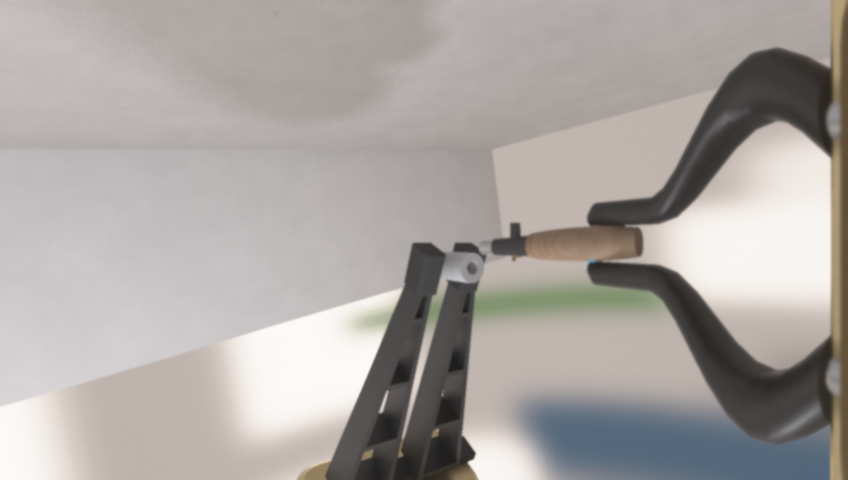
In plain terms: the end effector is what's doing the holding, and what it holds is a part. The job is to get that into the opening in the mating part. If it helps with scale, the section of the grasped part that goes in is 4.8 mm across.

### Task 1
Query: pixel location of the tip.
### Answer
(482, 247)
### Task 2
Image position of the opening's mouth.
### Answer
(472, 268)
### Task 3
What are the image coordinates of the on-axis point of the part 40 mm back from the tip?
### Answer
(601, 243)
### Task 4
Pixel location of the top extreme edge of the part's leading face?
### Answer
(482, 240)
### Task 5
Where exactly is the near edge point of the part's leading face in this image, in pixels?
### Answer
(478, 247)
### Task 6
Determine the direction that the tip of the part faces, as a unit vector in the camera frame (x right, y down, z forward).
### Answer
[-0.71, 0.04, 0.70]
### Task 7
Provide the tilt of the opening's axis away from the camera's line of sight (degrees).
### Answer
39 degrees
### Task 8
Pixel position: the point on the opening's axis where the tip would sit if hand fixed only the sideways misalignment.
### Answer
(487, 269)
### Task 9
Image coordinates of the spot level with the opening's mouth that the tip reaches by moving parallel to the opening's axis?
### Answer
(467, 247)
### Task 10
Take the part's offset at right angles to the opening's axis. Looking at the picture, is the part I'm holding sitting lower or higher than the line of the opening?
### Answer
higher
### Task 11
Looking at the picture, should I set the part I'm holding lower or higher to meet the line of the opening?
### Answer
lower
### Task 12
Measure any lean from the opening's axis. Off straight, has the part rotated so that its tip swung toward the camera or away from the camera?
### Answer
Toward the camera
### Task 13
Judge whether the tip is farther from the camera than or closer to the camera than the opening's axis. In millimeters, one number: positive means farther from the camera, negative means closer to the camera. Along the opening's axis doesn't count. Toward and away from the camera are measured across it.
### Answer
-2.8
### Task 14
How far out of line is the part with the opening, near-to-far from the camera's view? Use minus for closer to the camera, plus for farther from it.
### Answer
-2.8 mm
